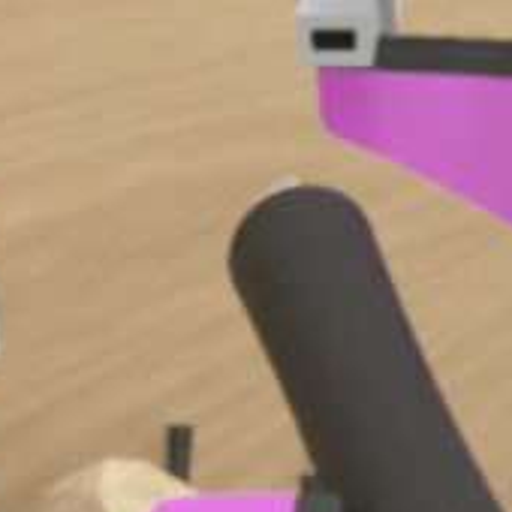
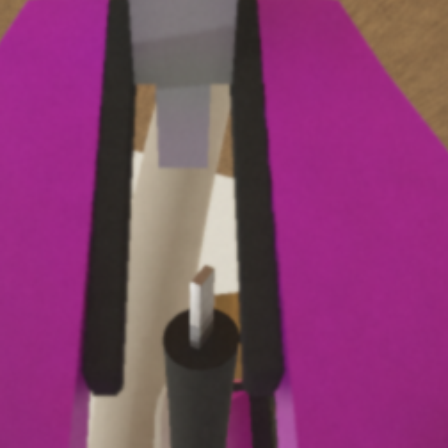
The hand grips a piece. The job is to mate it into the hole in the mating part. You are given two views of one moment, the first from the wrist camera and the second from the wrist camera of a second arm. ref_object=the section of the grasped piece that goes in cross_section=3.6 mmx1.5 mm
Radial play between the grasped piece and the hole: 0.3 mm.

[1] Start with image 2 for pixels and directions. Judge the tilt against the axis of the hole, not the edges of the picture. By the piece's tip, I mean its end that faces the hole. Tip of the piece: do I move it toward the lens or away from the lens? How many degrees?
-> Toward the lens, 16°
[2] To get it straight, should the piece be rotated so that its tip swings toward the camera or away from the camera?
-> Toward the camera
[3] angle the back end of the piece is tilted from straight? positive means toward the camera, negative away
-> +16°
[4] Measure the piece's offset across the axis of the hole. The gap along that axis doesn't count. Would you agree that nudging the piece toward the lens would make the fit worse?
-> No
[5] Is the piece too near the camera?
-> No
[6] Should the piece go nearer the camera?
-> Yes
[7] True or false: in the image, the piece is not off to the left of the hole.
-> True
